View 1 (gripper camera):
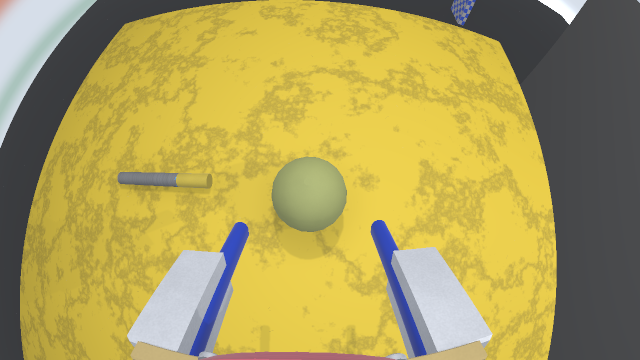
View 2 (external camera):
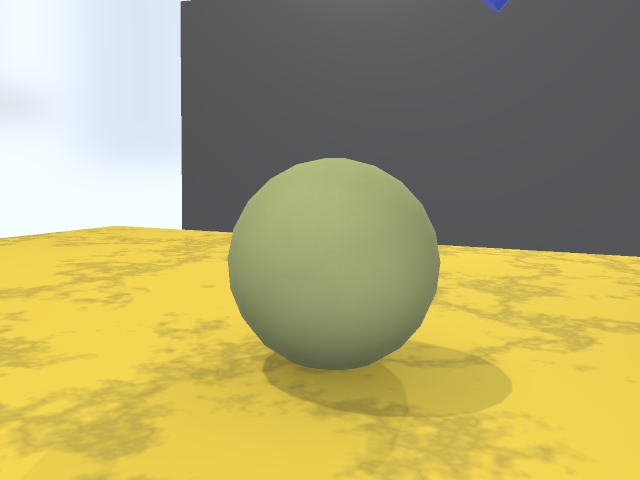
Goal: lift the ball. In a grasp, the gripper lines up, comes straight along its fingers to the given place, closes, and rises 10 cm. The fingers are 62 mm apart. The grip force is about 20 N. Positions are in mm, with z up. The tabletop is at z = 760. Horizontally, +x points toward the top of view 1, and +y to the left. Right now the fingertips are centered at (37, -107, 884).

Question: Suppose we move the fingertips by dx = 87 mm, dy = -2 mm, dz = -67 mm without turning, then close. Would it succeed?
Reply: No.

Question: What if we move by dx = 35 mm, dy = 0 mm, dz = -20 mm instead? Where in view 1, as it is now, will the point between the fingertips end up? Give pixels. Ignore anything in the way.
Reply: (310, 177)

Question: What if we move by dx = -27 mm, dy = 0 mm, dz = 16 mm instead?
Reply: (307, 287)

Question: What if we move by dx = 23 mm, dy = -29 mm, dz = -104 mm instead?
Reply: (343, 222)

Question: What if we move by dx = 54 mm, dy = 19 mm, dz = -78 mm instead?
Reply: (291, 181)

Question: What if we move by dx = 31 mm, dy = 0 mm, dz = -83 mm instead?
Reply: (312, 208)

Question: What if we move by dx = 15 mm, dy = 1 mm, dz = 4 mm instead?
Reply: (308, 198)

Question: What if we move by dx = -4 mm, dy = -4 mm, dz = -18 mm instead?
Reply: (316, 242)

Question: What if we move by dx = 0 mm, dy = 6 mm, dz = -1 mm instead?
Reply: (297, 230)
